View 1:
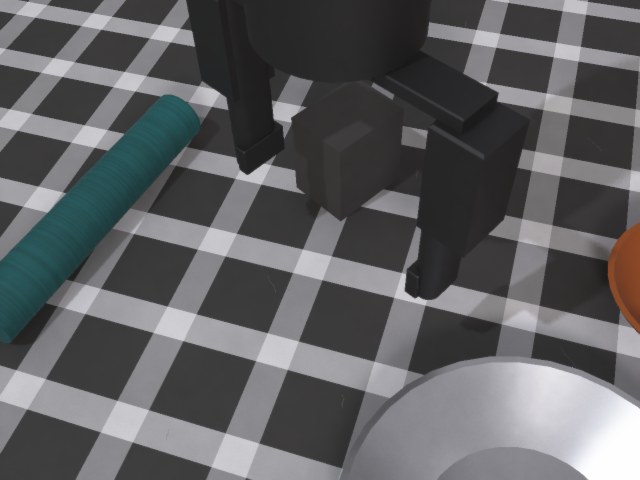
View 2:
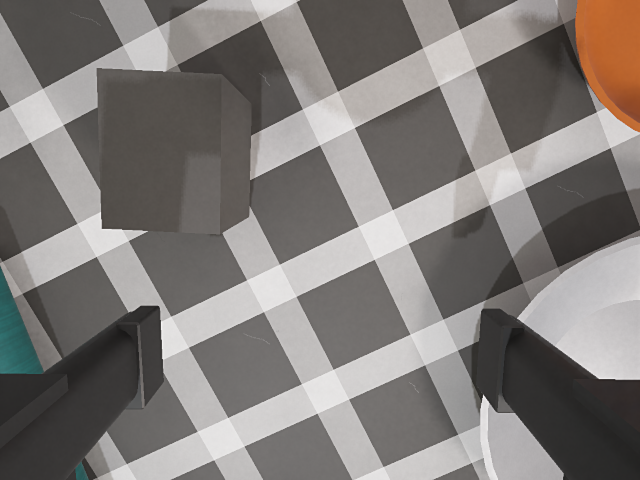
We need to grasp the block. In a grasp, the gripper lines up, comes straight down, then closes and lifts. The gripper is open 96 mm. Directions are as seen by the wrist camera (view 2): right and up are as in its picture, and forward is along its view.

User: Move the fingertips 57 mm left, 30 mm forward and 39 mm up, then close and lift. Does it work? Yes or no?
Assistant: Yes

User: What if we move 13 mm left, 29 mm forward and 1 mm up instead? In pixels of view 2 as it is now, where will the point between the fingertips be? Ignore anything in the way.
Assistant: (285, 325)

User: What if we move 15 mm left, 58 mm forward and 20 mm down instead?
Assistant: (287, 358)

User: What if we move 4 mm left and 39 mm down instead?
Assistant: (306, 473)

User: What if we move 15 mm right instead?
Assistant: (370, 346)

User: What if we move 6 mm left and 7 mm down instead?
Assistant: (299, 369)

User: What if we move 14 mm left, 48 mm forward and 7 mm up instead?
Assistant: (287, 300)
